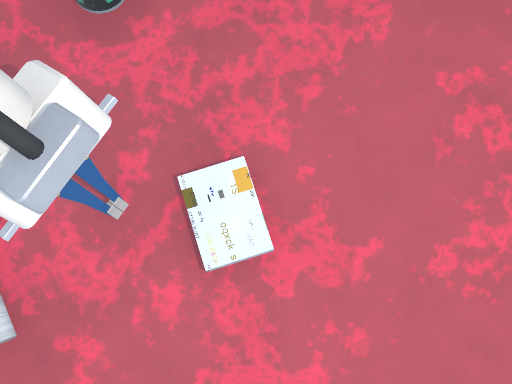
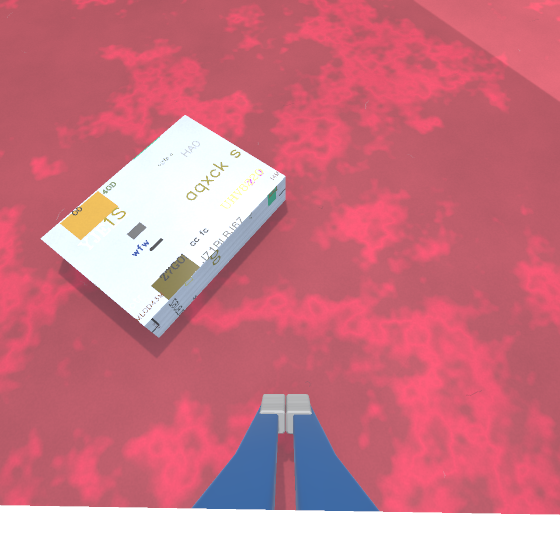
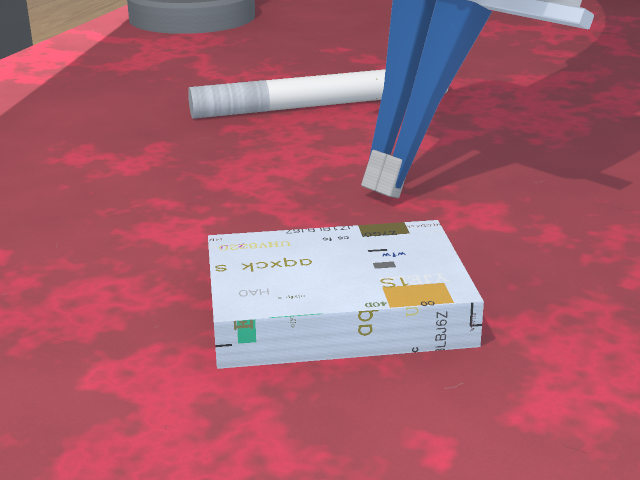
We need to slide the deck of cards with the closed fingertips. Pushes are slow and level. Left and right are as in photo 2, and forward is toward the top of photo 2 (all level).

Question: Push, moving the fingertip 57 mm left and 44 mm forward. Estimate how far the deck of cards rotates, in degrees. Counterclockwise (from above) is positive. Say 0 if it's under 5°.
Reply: -20
